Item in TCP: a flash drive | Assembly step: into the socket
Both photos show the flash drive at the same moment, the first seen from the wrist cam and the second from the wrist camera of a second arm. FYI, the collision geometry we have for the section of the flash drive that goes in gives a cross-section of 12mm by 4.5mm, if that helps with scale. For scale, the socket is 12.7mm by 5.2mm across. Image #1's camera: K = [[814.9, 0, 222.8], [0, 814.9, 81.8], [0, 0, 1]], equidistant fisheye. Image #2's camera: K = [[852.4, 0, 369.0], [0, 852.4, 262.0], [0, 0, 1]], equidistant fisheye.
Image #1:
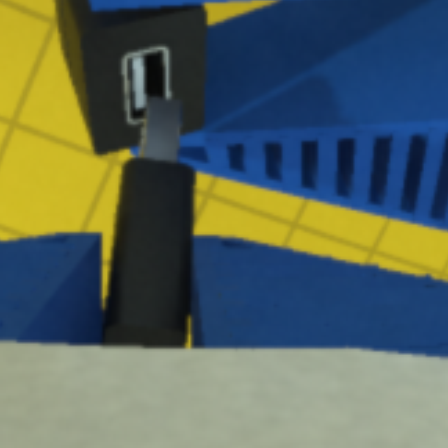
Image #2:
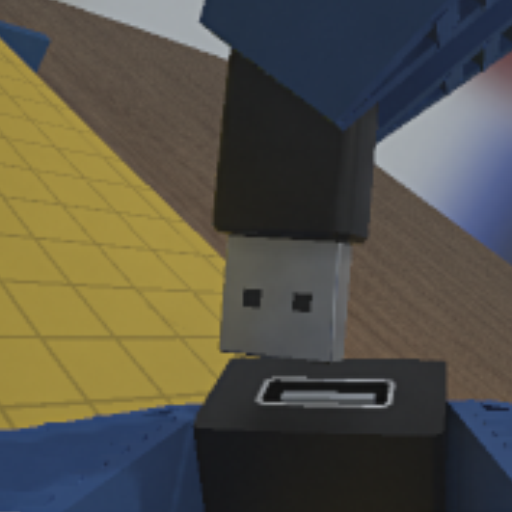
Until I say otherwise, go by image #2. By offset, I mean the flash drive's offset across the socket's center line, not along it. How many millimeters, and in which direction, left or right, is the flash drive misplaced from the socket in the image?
4.4 mm, left

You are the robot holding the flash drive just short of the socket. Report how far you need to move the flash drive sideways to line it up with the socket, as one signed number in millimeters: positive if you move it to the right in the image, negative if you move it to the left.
+4.4 mm

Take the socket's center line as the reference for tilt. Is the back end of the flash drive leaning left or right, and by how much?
Right, 8°

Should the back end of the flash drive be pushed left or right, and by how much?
Left, 8°

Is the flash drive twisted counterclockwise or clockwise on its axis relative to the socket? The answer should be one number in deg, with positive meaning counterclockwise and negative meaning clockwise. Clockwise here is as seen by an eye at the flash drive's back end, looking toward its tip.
-9

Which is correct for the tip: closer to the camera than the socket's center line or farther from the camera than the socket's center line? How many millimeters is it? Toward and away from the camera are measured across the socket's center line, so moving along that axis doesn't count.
Farther, 0.5 mm

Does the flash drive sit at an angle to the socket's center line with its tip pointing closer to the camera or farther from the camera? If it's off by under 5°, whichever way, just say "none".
Closer

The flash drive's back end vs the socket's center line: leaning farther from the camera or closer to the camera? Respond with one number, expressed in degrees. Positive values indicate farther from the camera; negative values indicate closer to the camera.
19

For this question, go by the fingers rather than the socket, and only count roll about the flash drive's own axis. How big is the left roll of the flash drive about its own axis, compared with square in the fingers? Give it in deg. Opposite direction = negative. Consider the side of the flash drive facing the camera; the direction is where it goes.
8
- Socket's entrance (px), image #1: [147, 86]
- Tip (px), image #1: [159, 128]
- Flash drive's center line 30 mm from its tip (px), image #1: [144, 316]
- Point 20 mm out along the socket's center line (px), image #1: [194, 200]
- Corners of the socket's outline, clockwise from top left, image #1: [126, 57], [164, 48], [166, 113], [130, 122]
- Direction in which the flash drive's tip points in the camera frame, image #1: [0.00, -0.67, 0.75]
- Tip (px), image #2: [280, 357]
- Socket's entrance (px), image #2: [326, 392]
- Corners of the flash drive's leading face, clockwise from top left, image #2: [217, 351], [235, 349], [343, 361], [330, 364]
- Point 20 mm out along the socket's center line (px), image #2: [315, 201]
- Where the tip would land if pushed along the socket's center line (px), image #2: [283, 393]
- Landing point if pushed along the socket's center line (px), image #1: [150, 107]
